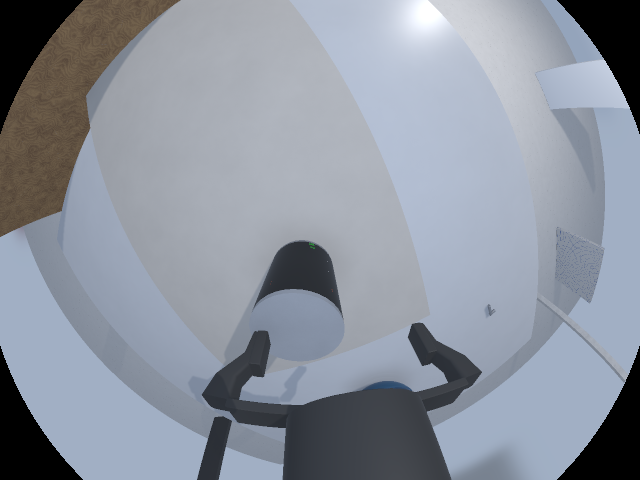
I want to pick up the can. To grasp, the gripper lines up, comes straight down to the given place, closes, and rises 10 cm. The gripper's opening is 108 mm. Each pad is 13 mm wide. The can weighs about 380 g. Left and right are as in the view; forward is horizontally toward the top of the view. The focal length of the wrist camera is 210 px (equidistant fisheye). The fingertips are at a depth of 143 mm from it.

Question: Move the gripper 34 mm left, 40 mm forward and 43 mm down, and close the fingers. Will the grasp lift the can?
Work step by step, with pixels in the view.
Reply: Open fingertips: [234, 264] and [362, 263]
Their height above the table: 75 mm
Way in: clear.
The fingers overlap it by 35 mm from their tips.
They meet a corner or a slope.
That's too steep for friction to hold.
Answer: No
